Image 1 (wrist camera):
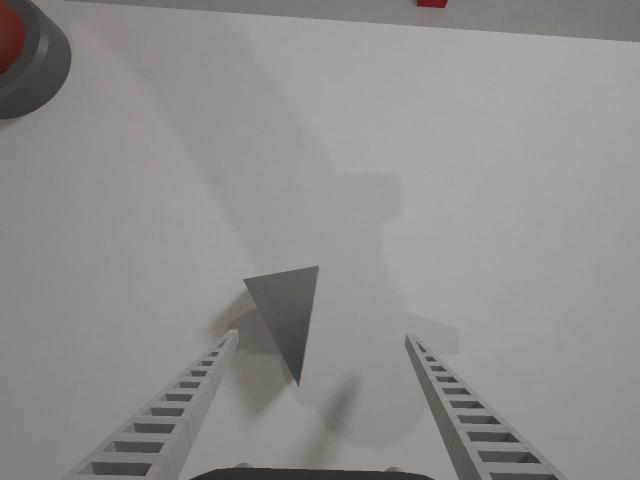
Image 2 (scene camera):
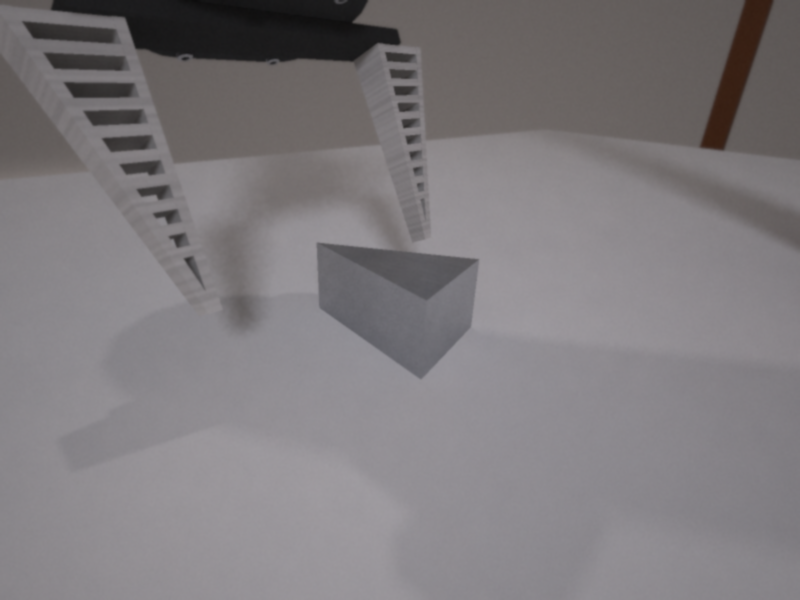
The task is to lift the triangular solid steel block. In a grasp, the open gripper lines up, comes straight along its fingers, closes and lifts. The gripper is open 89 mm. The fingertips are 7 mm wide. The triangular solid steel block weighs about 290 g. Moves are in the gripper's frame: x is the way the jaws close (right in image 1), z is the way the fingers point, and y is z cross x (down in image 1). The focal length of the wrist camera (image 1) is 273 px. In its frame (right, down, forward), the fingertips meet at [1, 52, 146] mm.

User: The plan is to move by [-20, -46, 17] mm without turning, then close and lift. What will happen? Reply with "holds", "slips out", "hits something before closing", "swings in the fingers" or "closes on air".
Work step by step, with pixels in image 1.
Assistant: Open fingertips: [205, 244] and [367, 247]
Their height above the table: 33 mm
Way in: clear.
Between the pads: nothing. They close 7 mm to the side of it.
Answer: closes on air
